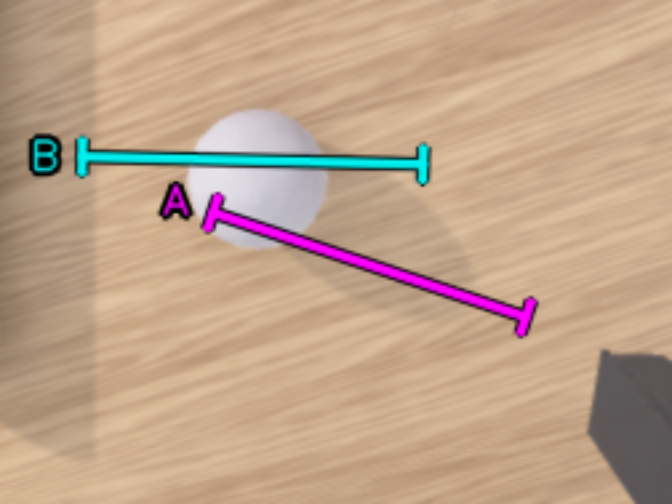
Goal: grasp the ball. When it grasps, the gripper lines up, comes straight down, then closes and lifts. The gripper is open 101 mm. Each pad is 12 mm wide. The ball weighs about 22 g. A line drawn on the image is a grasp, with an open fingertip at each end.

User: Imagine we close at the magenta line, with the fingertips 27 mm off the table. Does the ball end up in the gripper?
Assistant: No
